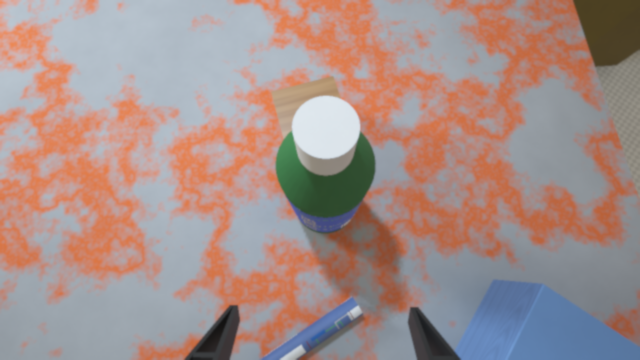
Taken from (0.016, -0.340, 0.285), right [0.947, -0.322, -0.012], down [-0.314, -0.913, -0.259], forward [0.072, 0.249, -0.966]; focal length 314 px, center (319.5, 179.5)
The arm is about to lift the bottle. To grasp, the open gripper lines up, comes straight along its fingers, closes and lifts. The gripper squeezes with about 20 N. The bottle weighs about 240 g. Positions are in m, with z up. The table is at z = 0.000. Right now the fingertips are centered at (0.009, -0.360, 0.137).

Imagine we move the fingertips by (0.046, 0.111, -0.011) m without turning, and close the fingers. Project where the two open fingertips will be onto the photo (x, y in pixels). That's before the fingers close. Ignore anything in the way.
(272, 83) and (402, 83)

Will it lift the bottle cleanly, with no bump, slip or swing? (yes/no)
yes

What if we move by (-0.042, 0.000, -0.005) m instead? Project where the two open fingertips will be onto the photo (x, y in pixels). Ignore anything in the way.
(150, 343) and (317, 345)

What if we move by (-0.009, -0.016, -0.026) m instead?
(243, 343) and (390, 345)

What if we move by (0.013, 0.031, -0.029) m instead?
(261, 240) and (394, 241)

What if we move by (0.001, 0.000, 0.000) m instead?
(241, 311) and (411, 313)

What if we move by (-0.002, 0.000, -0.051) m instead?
(258, 301) and (383, 302)

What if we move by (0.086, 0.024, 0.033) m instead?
(420, 182) and (620, 184)
